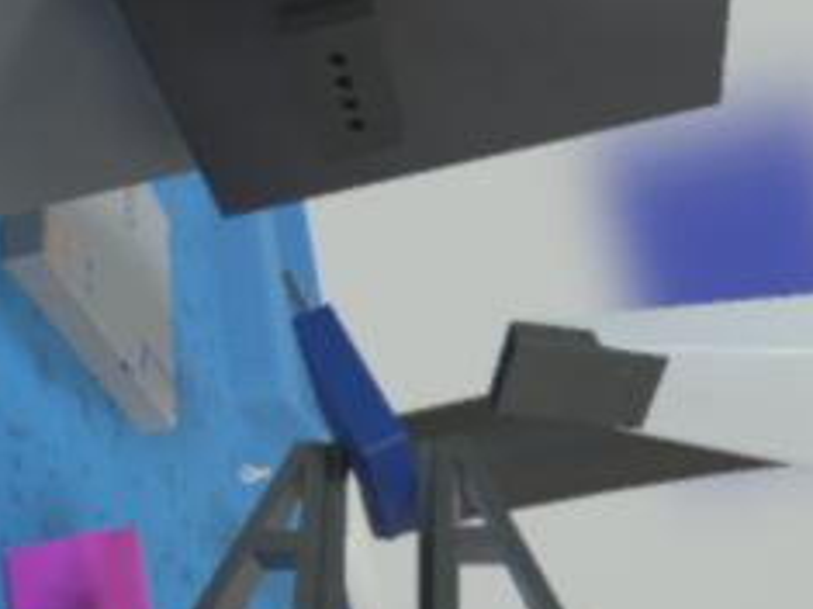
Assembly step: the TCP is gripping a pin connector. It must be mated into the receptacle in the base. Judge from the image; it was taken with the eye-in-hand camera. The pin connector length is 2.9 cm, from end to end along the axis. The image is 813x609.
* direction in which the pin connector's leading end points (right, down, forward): [-0.43, -0.56, 0.71]
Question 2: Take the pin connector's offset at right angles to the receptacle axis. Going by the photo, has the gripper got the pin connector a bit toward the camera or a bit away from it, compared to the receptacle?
A bit away from the camera, 19 mm.
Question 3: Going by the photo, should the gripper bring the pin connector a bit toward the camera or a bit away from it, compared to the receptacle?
A bit toward the camera, 19 mm.
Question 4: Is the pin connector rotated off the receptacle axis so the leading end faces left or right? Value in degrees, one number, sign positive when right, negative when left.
-16
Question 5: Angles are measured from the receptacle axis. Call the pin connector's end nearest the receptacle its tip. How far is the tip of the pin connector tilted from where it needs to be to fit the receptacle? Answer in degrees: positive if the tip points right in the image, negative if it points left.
-16°
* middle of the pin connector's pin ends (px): (295, 306)
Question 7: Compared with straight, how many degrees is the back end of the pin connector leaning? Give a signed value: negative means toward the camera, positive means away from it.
-12°
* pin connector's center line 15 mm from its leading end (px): (343, 394)
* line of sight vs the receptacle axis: 45°
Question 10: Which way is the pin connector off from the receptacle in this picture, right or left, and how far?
Left, 9 mm
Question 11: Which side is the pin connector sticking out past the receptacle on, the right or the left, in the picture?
left
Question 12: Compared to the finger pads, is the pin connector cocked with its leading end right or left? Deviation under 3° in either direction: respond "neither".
left
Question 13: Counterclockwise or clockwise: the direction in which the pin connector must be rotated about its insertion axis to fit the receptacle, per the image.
counterclockwise
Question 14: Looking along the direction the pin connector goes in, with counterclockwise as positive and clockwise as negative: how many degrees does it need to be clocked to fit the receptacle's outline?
4°
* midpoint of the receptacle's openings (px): (346, 95)
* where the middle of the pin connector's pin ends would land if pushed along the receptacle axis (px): (284, 211)
